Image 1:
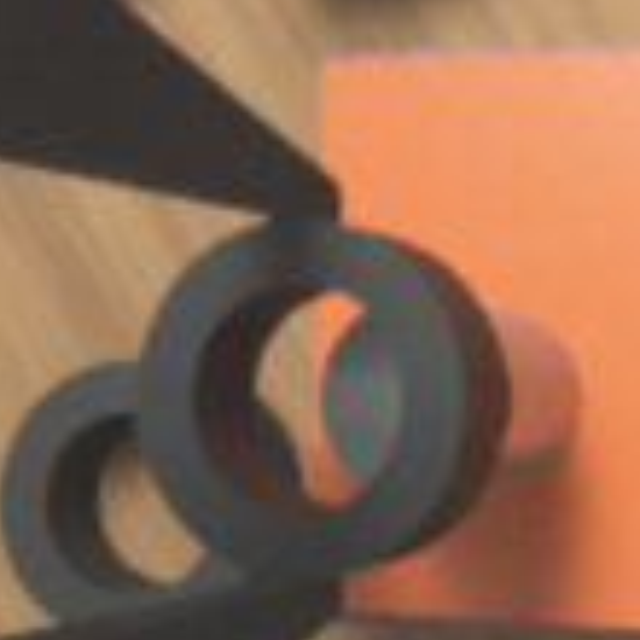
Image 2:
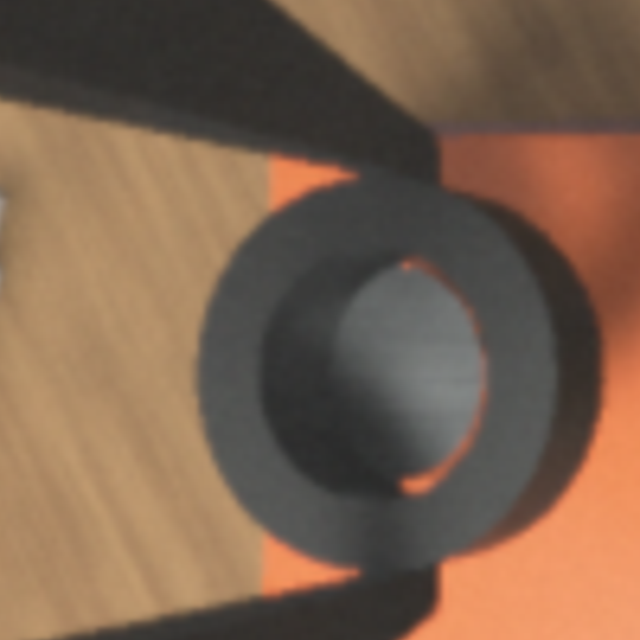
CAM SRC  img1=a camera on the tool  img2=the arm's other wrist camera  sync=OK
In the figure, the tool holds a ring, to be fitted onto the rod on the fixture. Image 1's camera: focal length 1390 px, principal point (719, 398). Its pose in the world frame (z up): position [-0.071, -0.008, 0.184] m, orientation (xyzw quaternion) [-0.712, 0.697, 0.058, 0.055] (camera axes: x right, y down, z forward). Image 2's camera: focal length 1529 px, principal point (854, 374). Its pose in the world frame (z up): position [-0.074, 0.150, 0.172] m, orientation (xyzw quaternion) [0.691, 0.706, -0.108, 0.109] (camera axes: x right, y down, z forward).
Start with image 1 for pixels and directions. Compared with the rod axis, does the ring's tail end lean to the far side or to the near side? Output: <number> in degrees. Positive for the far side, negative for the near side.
0

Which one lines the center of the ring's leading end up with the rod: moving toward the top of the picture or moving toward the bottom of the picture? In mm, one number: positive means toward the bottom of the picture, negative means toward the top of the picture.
0.0

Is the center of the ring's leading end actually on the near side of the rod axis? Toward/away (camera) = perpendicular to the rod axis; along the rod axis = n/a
No

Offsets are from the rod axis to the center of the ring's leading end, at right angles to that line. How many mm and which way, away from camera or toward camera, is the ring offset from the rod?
7.1 mm away from the camera.
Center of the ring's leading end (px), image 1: (351, 398)
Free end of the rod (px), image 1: (413, 399)
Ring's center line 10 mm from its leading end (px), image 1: (306, 398)
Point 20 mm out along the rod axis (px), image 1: (325, 399)
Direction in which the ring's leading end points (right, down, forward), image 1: [0.23, 0.00, 0.97]
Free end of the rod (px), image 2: (379, 374)
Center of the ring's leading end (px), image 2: (434, 374)
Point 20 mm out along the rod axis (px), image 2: (265, 374)
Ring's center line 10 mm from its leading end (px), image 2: (383, 374)
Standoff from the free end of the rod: 1.3 mm
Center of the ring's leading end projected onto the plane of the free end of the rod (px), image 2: (440, 374)
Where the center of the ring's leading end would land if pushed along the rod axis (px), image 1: (357, 398)
